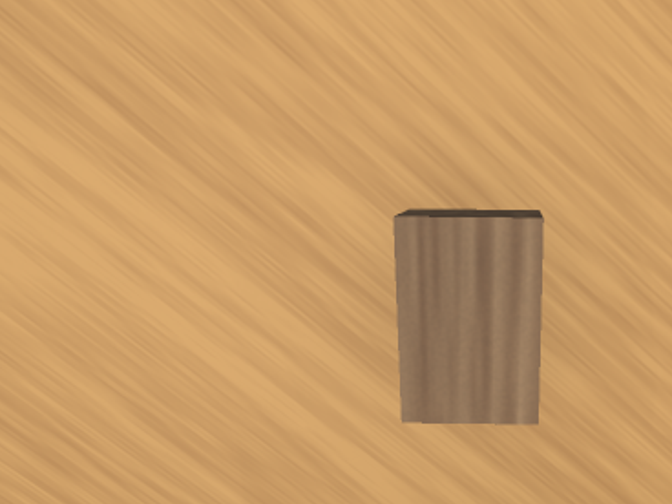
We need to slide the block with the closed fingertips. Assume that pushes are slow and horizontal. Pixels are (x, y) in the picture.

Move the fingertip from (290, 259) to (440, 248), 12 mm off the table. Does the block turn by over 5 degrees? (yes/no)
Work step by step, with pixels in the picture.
In the picture, it goes mostly right.
The center of mass is at (472, 313). Projected to the push's height, it's at (471, 317).
The push's line passes above the center of mass.
Pushing right, above the center of mass, turns it clockwise.
Answer: yes
